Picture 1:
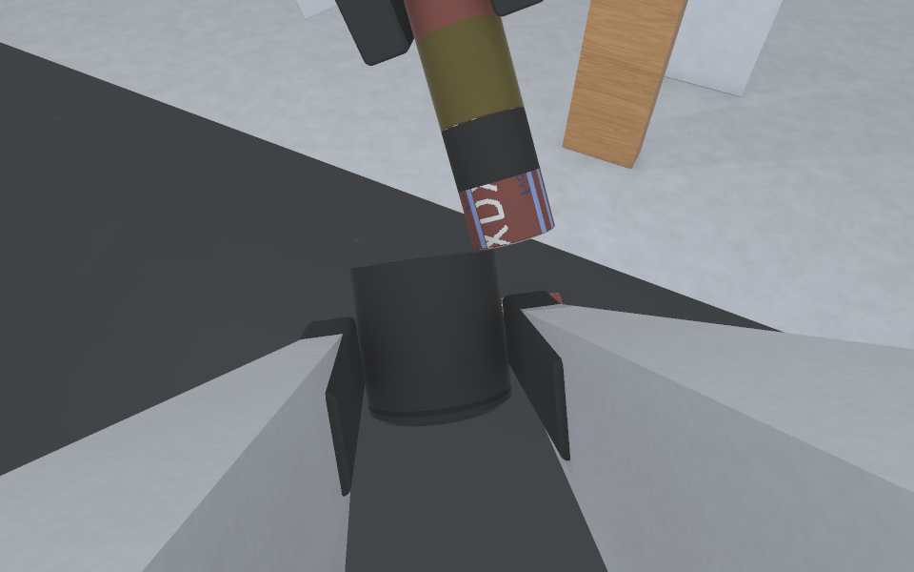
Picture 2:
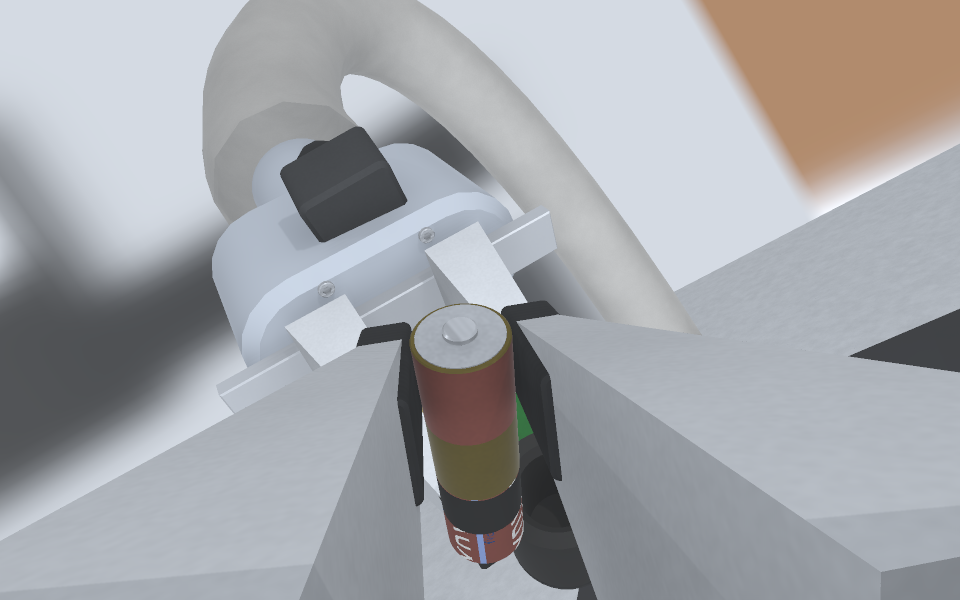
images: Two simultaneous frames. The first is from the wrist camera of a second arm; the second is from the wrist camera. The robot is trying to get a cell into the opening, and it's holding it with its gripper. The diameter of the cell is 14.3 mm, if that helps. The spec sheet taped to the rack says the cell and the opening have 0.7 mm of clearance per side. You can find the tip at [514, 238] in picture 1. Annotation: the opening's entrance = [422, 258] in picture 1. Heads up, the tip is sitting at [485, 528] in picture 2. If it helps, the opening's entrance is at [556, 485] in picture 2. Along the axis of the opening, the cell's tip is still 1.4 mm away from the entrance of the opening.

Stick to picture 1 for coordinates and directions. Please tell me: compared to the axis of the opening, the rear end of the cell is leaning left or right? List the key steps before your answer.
Tip at [514, 238]
30 mm back along its center line: [466, 61]
If it were straight, that would be at [493, 60]
The difference has a component of 27.6 px left
At about 6.05 px/mm, that's 27.6 / 6.05 = 4.6 mm
Its rear end leans asin(4.6 / 30) = 9° that way, so its tip points right
Answer: left
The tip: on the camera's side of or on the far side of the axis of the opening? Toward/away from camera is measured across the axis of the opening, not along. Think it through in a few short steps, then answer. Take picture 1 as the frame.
Picture 1: tip at [514, 238], opening at [422, 258]
Picture 2: tip at [485, 528], opening at [556, 485]
Let g be the gap along the axis, d the offset away from picture 1's camera, and s the offset to the right in picture 1
s ≈ 16.1 mm
In picture 1 it looks 1.4 mm out along the axis: 1.0 g + 0.01 d = 1.4
In picture 2 it looks -5.7 mm out along the axis: 0.41 g - 0.85 d - 0.32 s = -5.7
Solving: g = 1.4 mm, d = 1.3 mm
Answer: far side
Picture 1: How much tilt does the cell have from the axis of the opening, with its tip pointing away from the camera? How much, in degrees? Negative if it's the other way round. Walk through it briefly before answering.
If it were straight, the cell would be seen about 90° from end-on
It's seen about 83° from end-on
Its rear end leans 90 - 83 = 7° towards the camera, so its tip points away from the camera
Answer: 7
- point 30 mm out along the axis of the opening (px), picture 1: [398, 79]
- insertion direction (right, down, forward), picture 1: [0.13, 0.99, 0.06]
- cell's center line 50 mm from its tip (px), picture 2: [460, 334]
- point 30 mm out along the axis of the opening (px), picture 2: [542, 405]
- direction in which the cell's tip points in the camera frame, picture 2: [0.08, 0.77, 0.63]
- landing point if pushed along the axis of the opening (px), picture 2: [486, 530]
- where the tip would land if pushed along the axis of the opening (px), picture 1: [515, 246]
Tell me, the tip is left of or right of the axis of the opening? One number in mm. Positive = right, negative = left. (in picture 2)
-15.4
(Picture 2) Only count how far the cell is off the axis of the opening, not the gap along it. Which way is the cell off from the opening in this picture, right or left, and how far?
Left, 15.4 mm
